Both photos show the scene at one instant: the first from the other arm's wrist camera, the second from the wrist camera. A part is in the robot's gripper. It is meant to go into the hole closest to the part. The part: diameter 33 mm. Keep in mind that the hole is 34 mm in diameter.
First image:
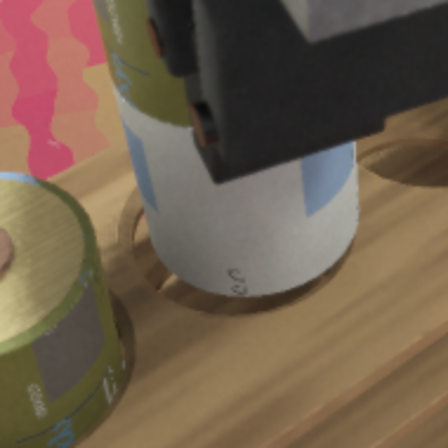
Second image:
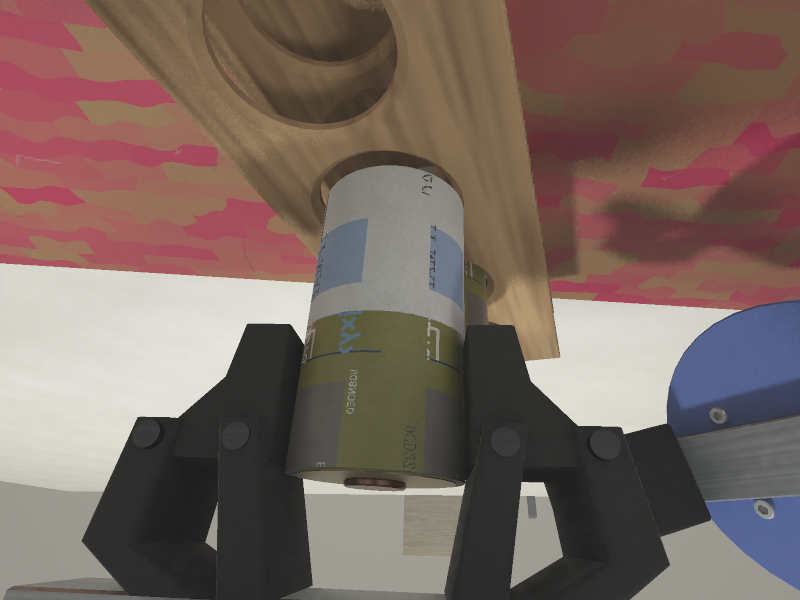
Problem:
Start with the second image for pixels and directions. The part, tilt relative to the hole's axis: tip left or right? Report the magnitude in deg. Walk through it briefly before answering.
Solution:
Tip at (394, 212)
50 mm back along its center line: (379, 420)
If it were straight, that would be at (384, 417)
The difference has a component of 4.4 px left
At about 5.21 px/mm, that's 4.4 / 5.21 = 0.8 mm
Its tail end leans asin(0.8 / 50) = 1° that way, so its tip points right
Answer: Right, 1 deg

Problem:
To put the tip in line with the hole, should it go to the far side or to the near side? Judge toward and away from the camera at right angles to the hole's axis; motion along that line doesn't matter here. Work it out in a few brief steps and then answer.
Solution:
The second image: tip at (394, 212), hole at (387, 208)
The first image: tip at (254, 215), hole at (236, 223)
Let g be the gap along the axis, d the offset away from the second image's camera, and s the offset to the right in the second image
s ≈ 1.9 mm
In the second image it looks 0.7 mm out along the axis: 0.76 g + 0.65 d - 0.01 s = 0.7
In the first image it looks 2.8 mm across the axis (right is positive): -0.99 d + 0.17 s = 2.8
Solving: g = 3.1 mm, d = -2.5 mm
Answer: Far side

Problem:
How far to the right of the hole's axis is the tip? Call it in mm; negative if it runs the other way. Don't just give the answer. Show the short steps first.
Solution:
Tip at (394, 212), hole at (387, 208)
Gap along the axis ≈ 3.0 mm
Pushed straight in, it lands at (395, 202)
Its miss has a component of 7.6 px right
Scale that way ≈ 4.03 px/mm
Offset = 7.6 / 4.03 = 1.9 mm
Answer: 1.9

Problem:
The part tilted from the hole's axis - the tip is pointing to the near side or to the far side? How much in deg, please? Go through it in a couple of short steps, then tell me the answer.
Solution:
Tip at (394, 212)
50 mm back along its center line: (379, 420)
If it were straight, that would be at (384, 417)
The difference has a component of 3.5 px to the far side
At about 1.35 px/mm, that's 3.5 / 1.35 = 2.6 mm
Its tail end leans asin(2.6 / 50) = 3° that way, so its tip points to the near side
Answer: Near side, 3 deg
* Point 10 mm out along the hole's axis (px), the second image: (385, 240)
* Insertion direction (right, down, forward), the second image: [0.04, -0.87, 0.49]
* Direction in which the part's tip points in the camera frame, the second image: [0.05, -0.90, 0.44]
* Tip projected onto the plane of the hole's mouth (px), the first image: (254, 228)
